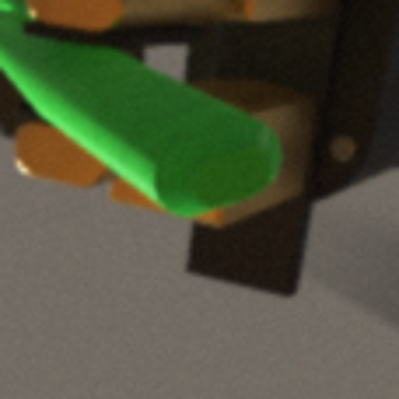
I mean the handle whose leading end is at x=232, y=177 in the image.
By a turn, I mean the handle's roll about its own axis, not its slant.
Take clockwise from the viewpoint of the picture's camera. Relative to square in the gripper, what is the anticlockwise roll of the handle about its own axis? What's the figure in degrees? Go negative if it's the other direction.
20
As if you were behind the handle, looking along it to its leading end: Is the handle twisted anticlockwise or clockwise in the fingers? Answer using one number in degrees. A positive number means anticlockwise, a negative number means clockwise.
-20
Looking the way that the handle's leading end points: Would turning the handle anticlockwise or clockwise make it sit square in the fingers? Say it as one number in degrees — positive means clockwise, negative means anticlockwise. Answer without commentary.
-20
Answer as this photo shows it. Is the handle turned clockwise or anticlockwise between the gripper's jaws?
anticlockwise
